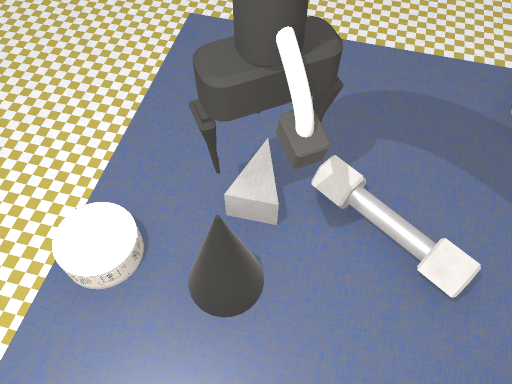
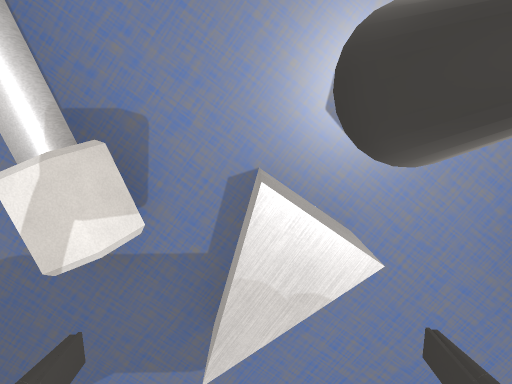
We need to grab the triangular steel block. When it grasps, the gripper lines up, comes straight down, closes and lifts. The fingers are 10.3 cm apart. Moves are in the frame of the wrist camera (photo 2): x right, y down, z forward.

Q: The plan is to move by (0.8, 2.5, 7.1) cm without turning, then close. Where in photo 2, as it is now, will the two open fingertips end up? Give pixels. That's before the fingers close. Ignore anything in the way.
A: (171, 329) and (369, 327)

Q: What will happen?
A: It slips out of the fingers as they lift.

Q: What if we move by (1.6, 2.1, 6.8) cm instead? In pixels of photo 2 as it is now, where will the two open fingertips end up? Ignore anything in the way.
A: (186, 324) and (387, 321)

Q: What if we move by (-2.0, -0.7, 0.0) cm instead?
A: (19, 324) and (359, 320)

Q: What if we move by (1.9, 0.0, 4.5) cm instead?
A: (181, 298) and (414, 295)

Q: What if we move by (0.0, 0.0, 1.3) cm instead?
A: (104, 328) and (403, 324)
